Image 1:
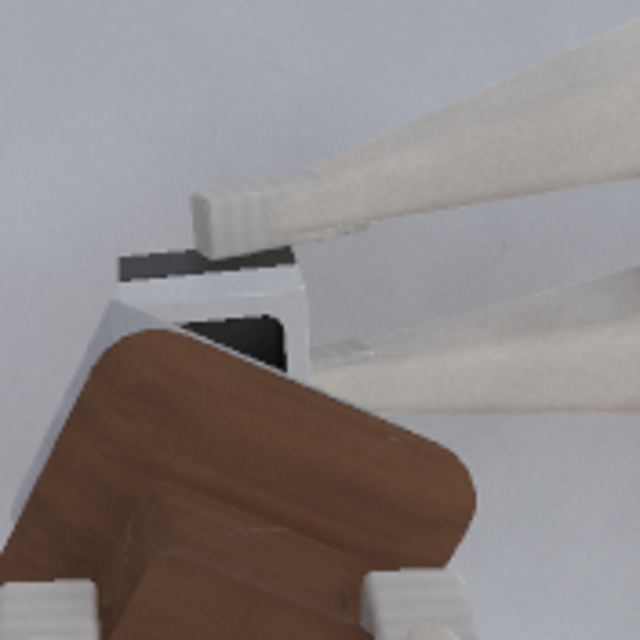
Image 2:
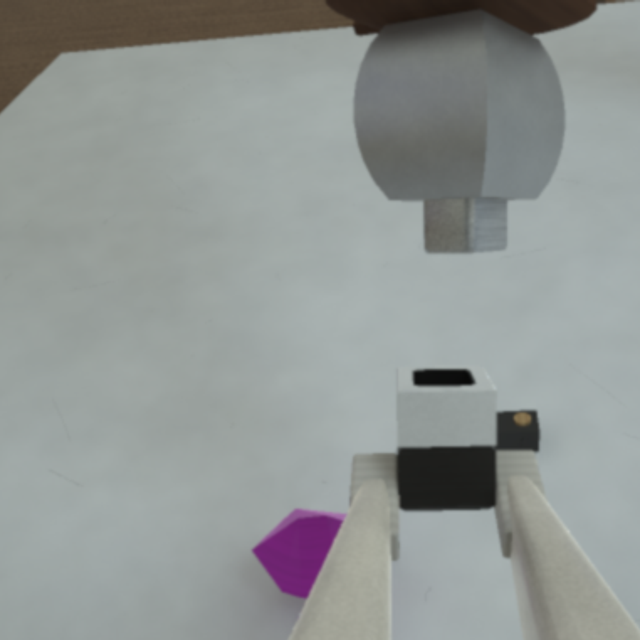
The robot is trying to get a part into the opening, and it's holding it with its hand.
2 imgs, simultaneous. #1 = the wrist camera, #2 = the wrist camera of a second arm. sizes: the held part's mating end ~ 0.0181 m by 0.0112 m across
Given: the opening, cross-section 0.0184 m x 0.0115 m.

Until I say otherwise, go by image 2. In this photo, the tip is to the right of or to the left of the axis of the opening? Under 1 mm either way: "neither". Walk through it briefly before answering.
Tip at [466, 251], opening at [442, 377]
Gap along the axis ≈ 24.3 mm
Pushed straight in, it lands at [466, 373]
Its miss has a component of 24.1 px to the right
Scale that way ≈ 4.96 px/mm
Offset = 24.1 / 4.96 = 4.9 mm
Answer: right
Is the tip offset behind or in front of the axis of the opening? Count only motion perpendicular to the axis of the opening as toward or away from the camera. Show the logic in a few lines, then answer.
Image 2: tip at [466, 251], opening at [442, 377]
Image 1: tip at [200, 394], opening at [217, 361]
Let g be the gap along the axis, d the offset away from image 2's camera, and s the offset to the right in image 2
s ≈ 4.9 mm
In image 2 it looks 24.5 mm out along the axis: 0.98 g + 0.18 d = 24.5
In image 1 it looks -2.8 mm across the axis (right is positive): -0.99 d + 0.15 s = -2.8
Solving: g = 24.3 mm, d = 3.6 mm
Answer: behind
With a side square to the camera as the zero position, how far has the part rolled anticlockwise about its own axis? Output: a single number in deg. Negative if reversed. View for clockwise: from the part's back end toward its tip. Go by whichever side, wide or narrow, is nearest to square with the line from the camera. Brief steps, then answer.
Across its tip, its midline runs from [442, 251] to [491, 251]
Square to the camera, that would run from [439, 252] to [493, 251]
So it's rolled about 26° clockwise
Answer: -26
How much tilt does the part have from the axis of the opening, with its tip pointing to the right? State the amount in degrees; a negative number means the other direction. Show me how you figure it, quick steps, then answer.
Tip at [466, 251]
30 mm back along its center line: [465, 87]
If it were straight, that would be at [466, 87]
The difference has a component of 0.8 px to the left
At about 5.34 px/mm, that's 0.8 / 5.34 = 0.1 mm
Its back end leans asin(0.1 / 30) = 0° that way
Answer: 0
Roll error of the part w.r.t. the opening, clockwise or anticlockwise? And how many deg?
31° clockwise
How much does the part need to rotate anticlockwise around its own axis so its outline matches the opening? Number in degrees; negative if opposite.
31
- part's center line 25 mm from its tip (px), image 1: [212, 479]
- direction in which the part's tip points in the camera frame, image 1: [-0.01, -0.42, 0.91]
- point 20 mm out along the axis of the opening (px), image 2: [441, 275]
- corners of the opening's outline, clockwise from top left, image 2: [413, 369], [467, 368], [475, 385], [415, 386]
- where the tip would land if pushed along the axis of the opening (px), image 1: [191, 329]
